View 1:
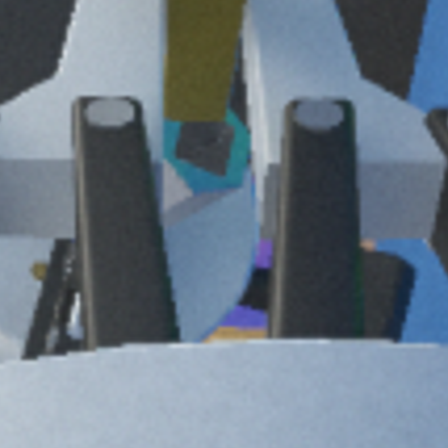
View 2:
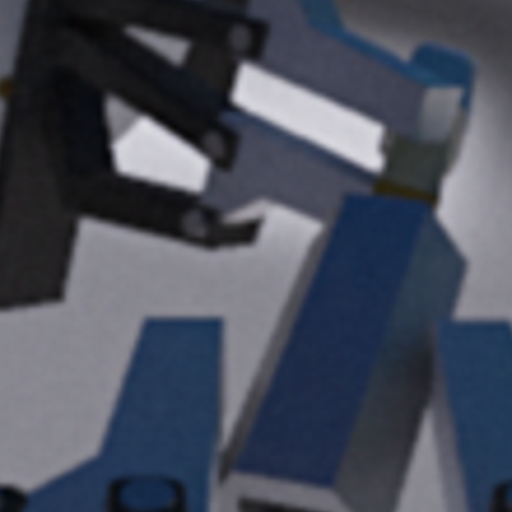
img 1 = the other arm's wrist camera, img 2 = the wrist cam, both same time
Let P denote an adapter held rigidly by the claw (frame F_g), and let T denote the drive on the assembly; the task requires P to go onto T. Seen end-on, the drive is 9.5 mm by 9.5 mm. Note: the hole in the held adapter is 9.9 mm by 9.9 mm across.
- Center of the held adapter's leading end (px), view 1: (205, 141)
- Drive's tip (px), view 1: (194, 90)
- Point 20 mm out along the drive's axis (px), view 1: (190, 134)
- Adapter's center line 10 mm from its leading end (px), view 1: (177, 159)
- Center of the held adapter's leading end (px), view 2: (389, 250)
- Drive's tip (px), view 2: (399, 218)
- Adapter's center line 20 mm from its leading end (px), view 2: (347, 368)
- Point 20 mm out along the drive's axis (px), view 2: (387, 261)
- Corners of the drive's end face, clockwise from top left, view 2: (375, 176), (442, 197), (422, 260), (356, 240)
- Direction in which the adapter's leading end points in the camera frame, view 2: [0.31, -0.69, 0.65]
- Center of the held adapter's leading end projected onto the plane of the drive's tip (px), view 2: (403, 202)
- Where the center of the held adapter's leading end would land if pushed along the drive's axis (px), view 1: (211, 91)
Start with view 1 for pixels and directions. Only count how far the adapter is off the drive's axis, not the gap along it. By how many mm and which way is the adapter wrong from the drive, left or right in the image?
2 mm right
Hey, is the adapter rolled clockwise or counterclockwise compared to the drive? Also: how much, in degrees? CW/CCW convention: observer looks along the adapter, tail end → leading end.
14° counterclockwise
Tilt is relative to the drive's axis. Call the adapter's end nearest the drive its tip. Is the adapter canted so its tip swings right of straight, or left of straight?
Right
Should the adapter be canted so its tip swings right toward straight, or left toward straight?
Left
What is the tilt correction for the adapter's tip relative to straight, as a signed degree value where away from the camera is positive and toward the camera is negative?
-5°
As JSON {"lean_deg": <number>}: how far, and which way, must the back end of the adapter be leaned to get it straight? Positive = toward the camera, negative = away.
{"lean_deg": -5}
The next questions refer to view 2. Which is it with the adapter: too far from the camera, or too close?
Too close to the camera, 2 mm.
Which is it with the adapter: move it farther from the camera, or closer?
Move it farther from the camera, 2 mm.
